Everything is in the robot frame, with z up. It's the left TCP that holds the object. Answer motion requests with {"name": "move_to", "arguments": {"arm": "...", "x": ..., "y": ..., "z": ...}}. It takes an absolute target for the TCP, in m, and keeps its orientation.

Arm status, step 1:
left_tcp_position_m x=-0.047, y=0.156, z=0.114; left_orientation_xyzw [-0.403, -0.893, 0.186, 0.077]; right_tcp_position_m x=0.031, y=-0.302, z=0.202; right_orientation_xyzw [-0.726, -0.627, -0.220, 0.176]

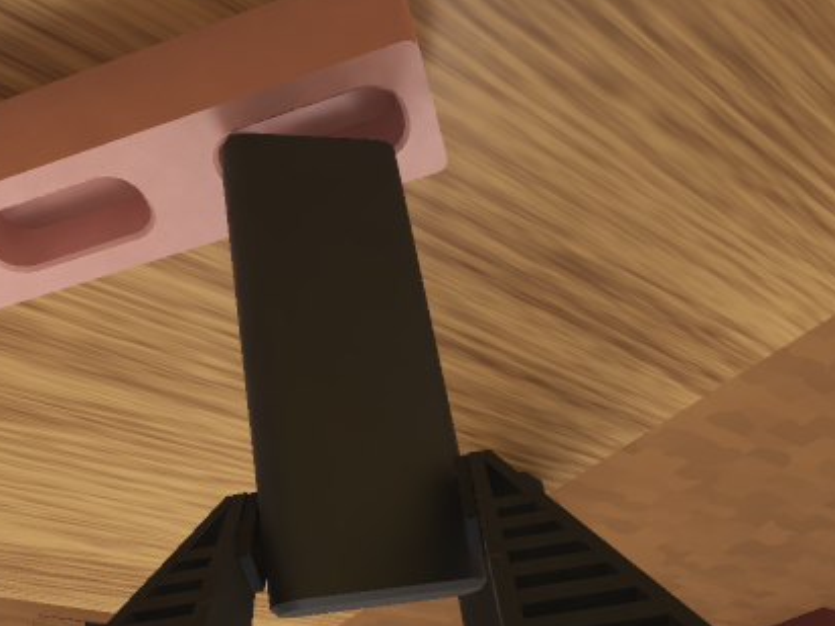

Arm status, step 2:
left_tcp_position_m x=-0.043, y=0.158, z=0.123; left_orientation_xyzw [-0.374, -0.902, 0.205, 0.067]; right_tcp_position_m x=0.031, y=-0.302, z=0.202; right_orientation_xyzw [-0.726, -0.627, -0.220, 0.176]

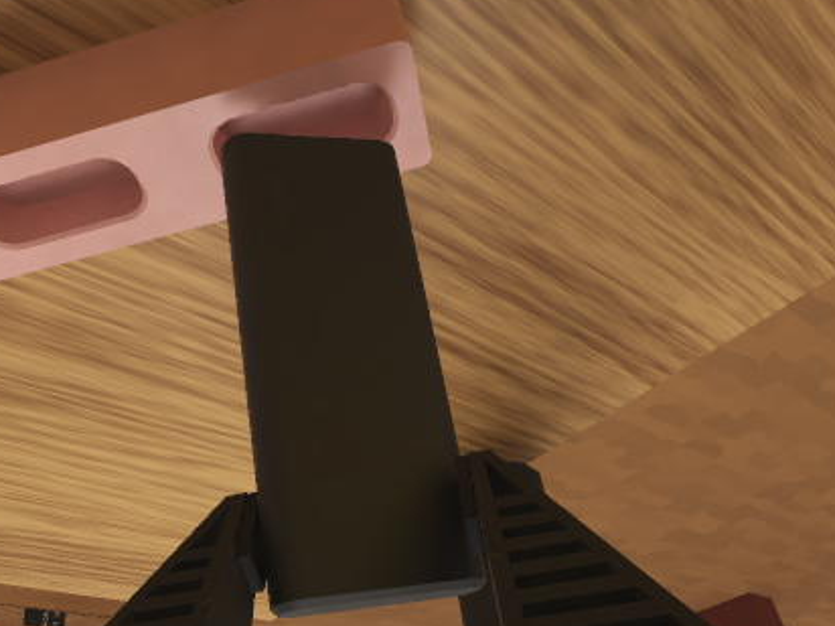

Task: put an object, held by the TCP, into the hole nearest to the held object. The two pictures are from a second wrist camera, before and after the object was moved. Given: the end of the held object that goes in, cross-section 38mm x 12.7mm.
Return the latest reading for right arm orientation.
[-0.726, -0.627, -0.220, 0.176]

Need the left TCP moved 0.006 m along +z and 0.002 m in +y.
{"name": "move_to", "arguments": {"arm": "left", "x": -0.043, "y": 0.160, "z": 0.129}}
